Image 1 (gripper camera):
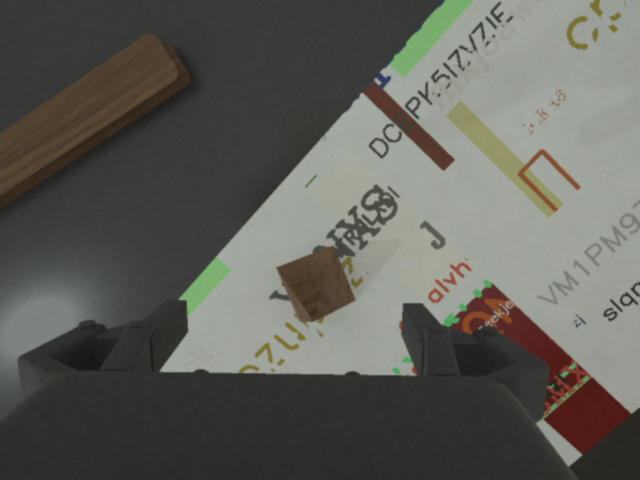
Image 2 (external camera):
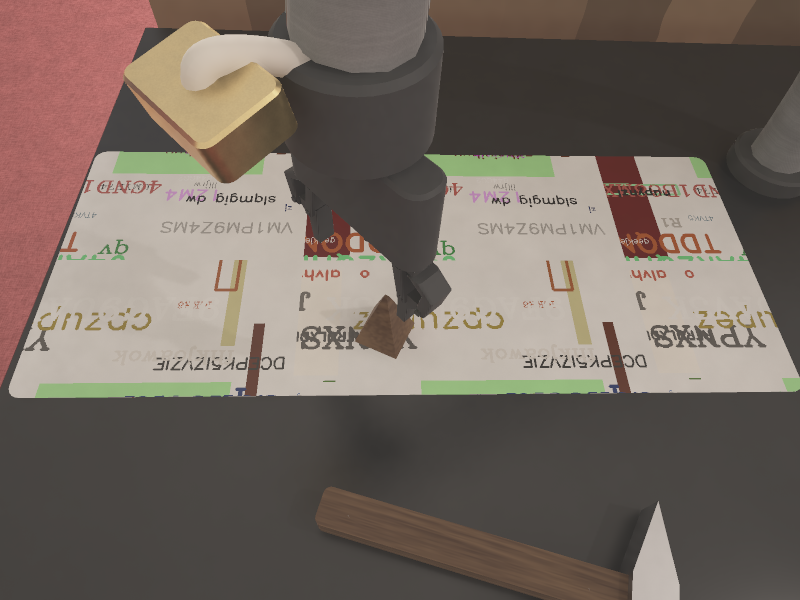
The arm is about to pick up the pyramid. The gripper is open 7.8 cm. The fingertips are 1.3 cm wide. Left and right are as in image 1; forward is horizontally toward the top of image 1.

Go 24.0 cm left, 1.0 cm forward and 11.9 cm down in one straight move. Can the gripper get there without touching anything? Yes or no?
No
